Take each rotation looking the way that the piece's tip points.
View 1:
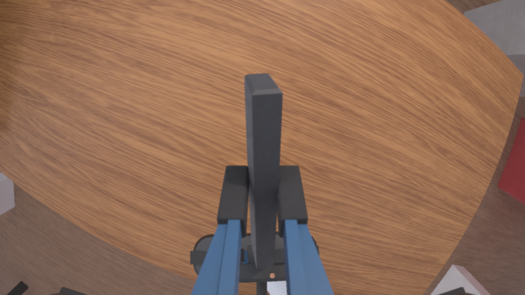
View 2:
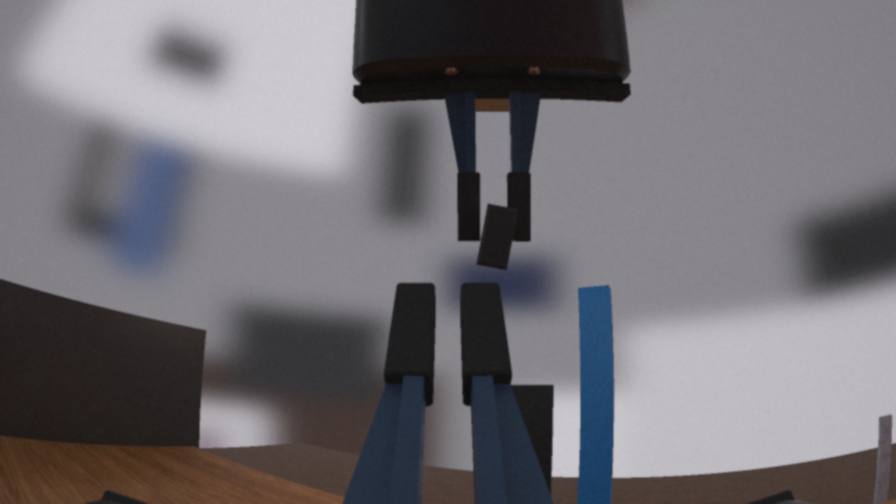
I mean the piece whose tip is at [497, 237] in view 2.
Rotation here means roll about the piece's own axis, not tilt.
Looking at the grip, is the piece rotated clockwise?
No

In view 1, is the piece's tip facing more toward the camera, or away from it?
Away

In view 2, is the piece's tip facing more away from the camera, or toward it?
Toward
